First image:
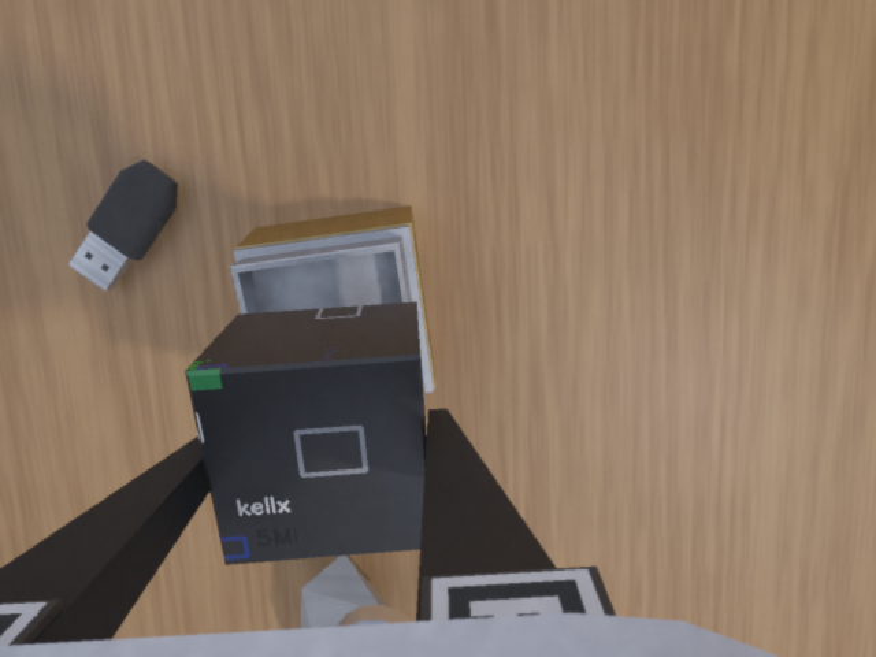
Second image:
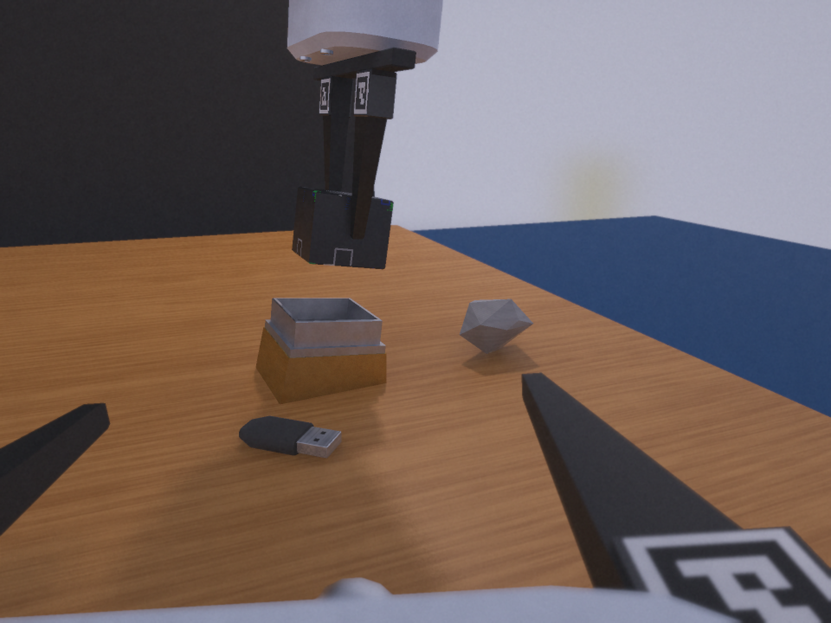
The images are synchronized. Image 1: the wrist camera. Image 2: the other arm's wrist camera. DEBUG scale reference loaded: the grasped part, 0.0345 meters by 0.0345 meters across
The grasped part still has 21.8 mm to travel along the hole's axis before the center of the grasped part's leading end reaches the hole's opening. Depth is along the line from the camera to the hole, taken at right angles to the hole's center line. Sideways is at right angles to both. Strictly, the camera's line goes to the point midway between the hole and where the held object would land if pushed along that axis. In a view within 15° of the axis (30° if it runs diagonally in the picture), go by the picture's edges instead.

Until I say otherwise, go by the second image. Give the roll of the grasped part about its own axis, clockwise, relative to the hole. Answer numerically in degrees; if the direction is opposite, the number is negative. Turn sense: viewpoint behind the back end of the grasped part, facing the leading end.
+4
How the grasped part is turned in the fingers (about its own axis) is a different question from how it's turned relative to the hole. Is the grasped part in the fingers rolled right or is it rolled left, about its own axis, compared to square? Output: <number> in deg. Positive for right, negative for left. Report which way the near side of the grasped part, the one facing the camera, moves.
-1
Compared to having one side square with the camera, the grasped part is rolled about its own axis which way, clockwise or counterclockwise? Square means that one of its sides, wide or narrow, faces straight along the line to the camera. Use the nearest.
counterclockwise
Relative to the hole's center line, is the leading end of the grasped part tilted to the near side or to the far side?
near side
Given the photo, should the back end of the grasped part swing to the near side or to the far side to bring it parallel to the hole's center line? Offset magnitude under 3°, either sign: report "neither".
neither
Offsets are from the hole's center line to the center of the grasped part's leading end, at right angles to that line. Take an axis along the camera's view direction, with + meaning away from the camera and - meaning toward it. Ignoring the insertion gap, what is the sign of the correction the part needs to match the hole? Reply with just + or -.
-
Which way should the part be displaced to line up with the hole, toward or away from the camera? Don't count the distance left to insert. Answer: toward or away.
toward
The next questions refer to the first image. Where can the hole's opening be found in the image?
(330, 337)
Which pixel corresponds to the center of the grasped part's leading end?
(338, 388)
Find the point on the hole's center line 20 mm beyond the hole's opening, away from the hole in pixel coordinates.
(315, 365)
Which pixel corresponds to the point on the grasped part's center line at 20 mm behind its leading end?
(325, 435)
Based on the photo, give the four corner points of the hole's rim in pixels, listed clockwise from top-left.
(237, 272), (394, 250), (417, 397), (271, 416)
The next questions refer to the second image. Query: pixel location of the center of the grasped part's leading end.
(336, 260)
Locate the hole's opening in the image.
(325, 308)
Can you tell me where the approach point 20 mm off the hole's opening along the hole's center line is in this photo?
(329, 265)
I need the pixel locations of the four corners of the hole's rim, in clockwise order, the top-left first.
(276, 298), (348, 298), (377, 319), (298, 320)
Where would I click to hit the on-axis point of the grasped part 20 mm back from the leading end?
(341, 216)
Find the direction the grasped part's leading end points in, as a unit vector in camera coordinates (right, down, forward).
[-0.14, 0.97, 0.20]
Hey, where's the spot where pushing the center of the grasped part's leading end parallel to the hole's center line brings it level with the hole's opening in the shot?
(332, 306)
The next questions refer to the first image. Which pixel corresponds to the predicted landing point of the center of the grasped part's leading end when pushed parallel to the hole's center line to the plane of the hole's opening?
(351, 354)
